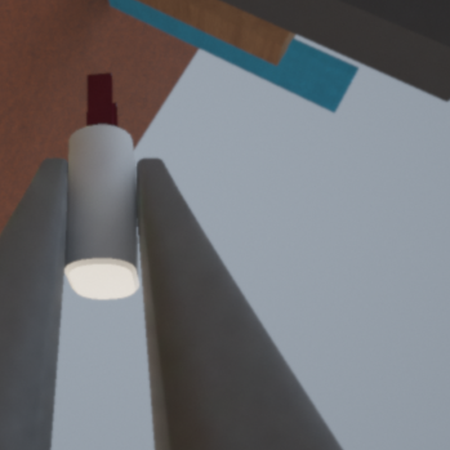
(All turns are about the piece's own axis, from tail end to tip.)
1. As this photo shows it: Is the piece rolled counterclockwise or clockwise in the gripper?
counterclockwise
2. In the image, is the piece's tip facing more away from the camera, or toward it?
away
